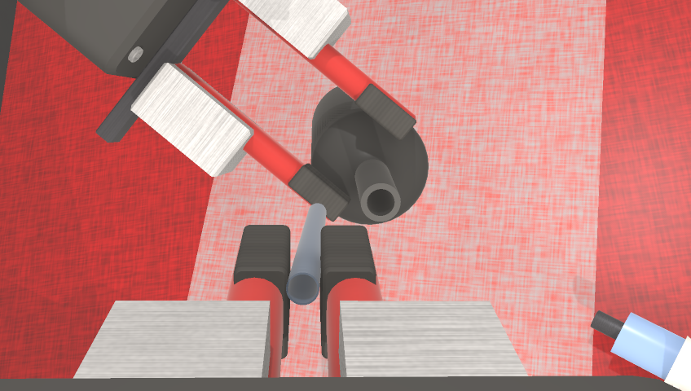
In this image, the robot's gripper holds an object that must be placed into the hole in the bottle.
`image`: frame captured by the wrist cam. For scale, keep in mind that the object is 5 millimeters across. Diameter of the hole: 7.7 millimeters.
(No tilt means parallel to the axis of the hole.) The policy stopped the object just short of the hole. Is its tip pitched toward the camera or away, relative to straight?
Its tip is pitched away from the camera.
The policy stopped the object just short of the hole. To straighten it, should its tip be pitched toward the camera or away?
Its tip should be pitched toward the camera.
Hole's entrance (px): [380, 202]
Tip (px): [317, 212]
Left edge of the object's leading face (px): [308, 213]
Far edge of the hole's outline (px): [382, 215]
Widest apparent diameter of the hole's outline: 28 px
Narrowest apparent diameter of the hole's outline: 27 px
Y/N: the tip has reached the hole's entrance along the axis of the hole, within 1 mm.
Yes
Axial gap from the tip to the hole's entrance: 0.6 mm
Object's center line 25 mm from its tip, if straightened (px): [317, 241]
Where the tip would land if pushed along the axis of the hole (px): [317, 211]
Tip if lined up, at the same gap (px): [380, 203]
